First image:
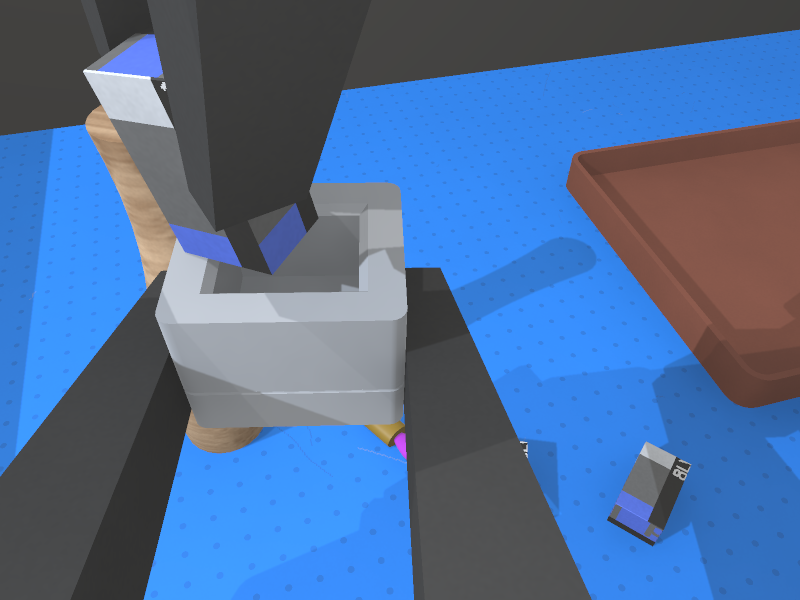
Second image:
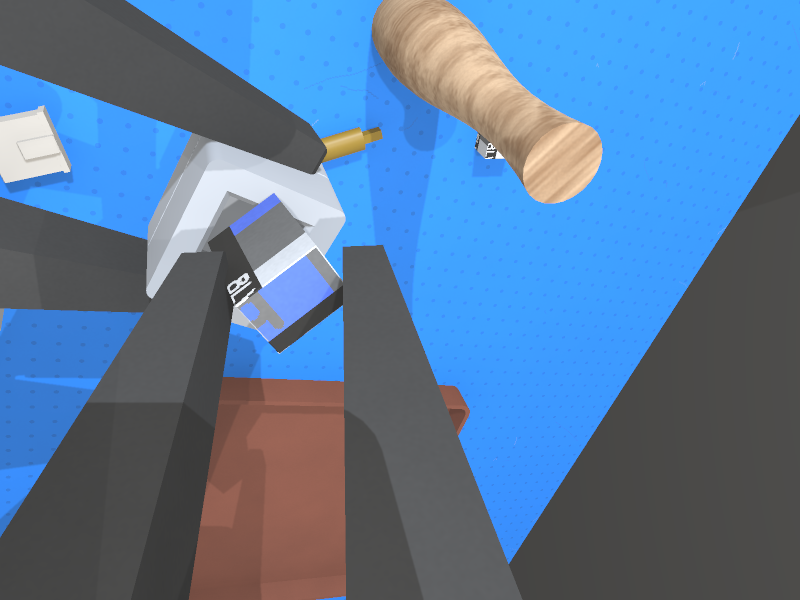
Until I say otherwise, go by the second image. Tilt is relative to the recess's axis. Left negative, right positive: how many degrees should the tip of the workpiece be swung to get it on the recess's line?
7°

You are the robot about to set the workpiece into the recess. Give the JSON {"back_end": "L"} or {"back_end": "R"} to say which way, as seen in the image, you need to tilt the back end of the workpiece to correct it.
{"back_end": "L"}

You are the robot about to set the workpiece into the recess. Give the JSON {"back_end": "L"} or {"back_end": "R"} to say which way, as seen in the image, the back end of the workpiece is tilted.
{"back_end": "R"}

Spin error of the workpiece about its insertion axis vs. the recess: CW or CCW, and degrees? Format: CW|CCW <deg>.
CW 29

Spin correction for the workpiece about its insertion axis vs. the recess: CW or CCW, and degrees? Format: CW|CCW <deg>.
CCW 29

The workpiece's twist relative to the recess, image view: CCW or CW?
CW

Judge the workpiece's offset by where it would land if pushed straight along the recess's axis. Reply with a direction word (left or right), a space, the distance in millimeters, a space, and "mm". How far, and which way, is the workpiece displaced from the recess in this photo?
right 2.7 mm

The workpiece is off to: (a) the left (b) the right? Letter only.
b

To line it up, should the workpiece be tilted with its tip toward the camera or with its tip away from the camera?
Tilt it 8° with its tip toward the camera.

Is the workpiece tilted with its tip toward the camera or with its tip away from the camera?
It's tilted 8° with its tip away from the camera.

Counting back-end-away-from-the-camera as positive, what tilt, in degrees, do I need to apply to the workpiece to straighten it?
8 degrees

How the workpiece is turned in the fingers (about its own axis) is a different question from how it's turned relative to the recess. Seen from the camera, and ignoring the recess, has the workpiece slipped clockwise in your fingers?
No

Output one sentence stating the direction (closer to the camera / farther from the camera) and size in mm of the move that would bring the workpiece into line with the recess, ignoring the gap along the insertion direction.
Move it 3.9 mm farther from the camera.
